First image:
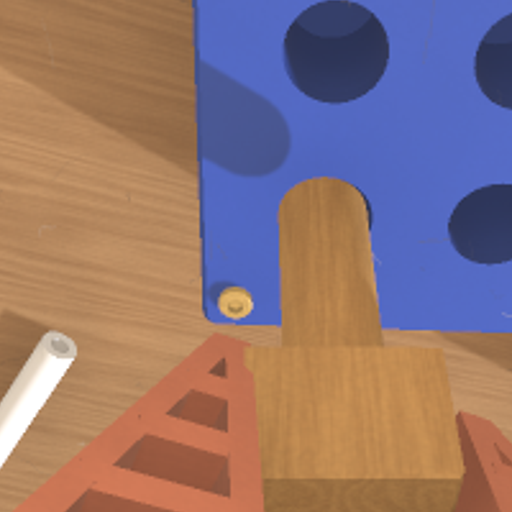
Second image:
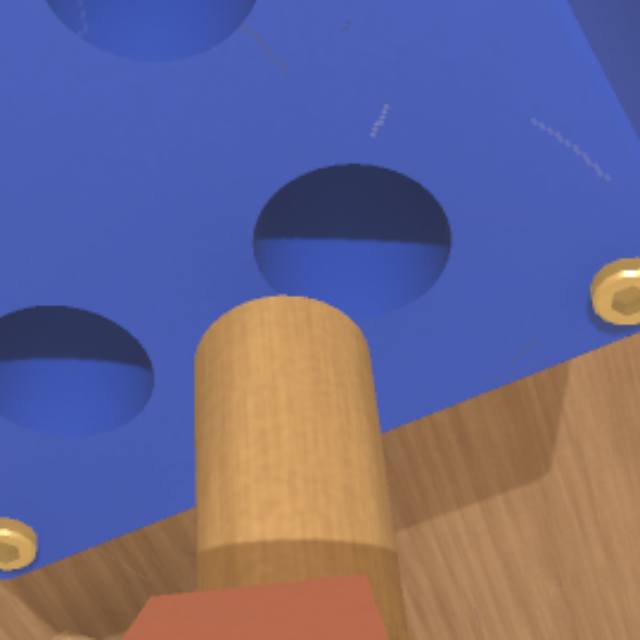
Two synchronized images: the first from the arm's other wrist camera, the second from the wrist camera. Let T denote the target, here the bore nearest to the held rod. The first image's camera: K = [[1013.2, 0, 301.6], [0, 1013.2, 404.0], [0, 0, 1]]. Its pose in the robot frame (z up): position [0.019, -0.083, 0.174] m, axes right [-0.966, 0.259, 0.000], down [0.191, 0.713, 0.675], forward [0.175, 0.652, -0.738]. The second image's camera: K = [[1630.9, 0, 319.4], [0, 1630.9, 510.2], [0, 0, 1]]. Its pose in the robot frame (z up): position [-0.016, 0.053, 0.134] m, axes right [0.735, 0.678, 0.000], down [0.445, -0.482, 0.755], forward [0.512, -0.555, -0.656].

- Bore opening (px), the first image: (325, 219)
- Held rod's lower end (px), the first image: (322, 213)
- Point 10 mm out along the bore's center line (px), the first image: (326, 256)
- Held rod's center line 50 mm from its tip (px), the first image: (344, 498)
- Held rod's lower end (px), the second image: (282, 367)
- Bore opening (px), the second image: (352, 244)
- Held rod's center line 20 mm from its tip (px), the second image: (298, 571)
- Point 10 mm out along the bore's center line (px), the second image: (353, 339)
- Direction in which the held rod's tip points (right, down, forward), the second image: [-0.07, -0.70, 0.71]
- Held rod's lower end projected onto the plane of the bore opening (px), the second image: (284, 286)
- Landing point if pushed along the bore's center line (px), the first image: (321, 182)
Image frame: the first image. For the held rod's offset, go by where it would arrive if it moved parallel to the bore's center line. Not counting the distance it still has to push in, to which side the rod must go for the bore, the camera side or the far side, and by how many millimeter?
To the far side, 6.3 mm.
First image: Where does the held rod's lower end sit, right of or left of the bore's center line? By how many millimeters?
Left, 0.4 mm
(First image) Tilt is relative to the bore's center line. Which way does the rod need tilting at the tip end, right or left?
Right
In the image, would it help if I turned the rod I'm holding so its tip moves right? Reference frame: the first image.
Yes
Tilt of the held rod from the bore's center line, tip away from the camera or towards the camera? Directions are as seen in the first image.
Towards
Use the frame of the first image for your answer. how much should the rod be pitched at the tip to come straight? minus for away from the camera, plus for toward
-5.7°
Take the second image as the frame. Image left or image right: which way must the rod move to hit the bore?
Image right
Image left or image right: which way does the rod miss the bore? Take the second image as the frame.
Image left
